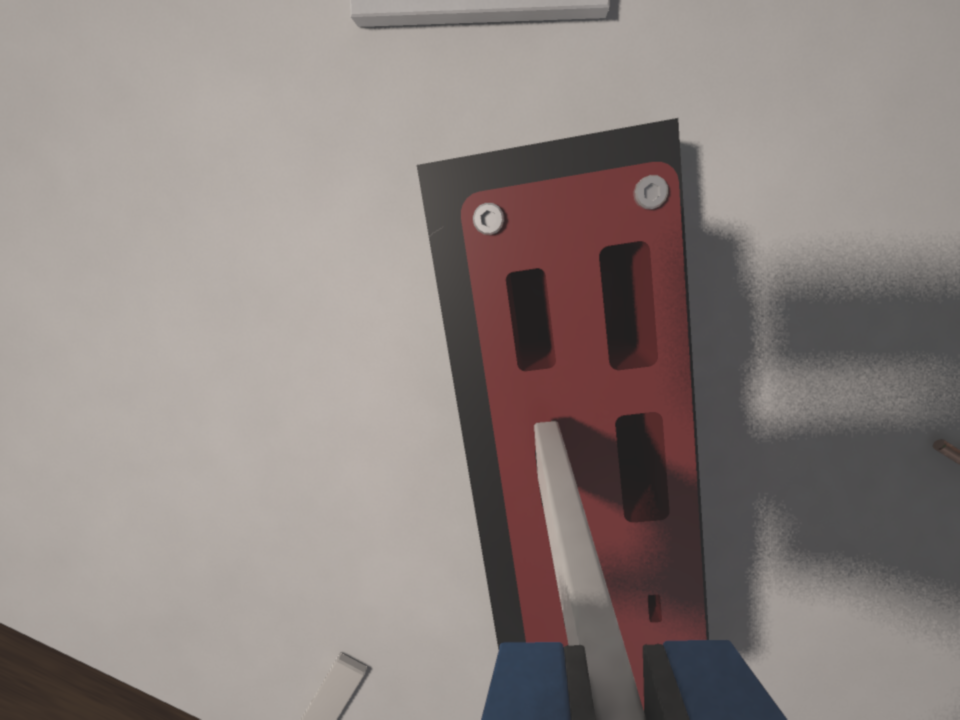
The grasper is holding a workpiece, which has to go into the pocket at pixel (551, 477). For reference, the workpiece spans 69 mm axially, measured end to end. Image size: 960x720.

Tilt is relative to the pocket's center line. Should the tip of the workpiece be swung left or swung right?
It should be swung right.

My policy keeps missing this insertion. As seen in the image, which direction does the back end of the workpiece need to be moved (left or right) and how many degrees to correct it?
Left, 4 degrees

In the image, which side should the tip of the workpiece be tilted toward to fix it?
Right

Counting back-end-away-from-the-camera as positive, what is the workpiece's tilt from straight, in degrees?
10 degrees

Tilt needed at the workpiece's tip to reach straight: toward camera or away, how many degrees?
Away, 10°

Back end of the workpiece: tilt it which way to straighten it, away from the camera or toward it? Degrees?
Toward the camera, 10°

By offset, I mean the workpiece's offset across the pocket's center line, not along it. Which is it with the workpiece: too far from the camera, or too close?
Too close to the camera, 8.6 mm.

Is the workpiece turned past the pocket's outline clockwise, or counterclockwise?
clockwise

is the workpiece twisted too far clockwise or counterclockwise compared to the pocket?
clockwise

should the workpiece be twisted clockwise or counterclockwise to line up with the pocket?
counterclockwise
